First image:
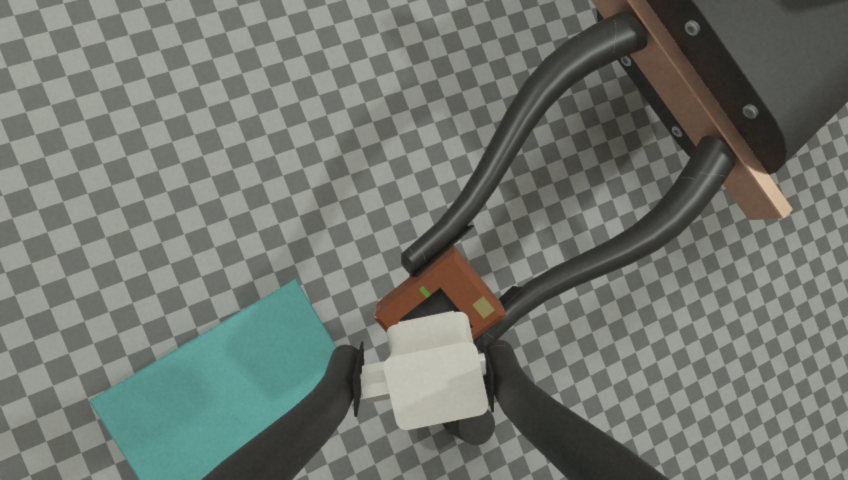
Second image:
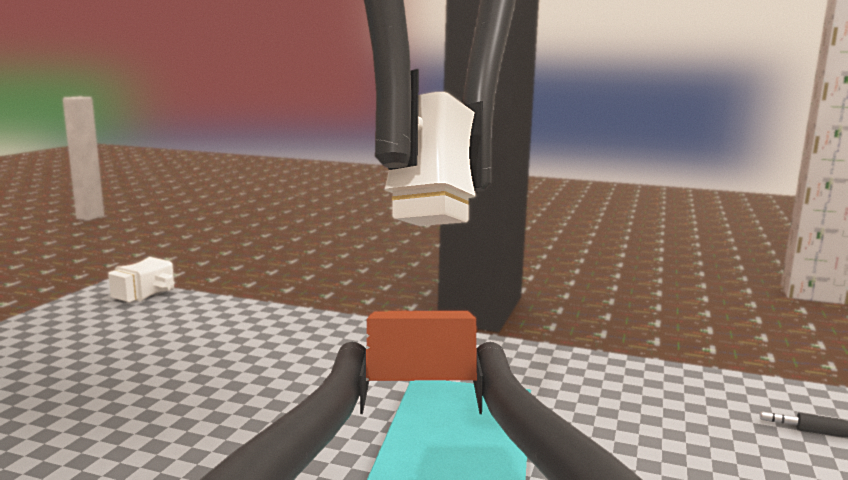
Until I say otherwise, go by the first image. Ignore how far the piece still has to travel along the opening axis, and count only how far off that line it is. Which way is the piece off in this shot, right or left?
It's off to the left.
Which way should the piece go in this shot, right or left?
It should go right.
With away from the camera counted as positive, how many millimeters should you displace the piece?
2.7 mm
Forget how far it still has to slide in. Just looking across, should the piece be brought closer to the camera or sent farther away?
farther away
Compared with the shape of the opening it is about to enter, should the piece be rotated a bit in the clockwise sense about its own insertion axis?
No
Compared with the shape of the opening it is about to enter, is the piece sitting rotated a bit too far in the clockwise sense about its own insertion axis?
Yes
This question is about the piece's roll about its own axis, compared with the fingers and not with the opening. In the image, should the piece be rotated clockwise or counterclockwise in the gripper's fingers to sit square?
clockwise
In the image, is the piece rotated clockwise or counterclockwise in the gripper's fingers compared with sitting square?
counterclockwise
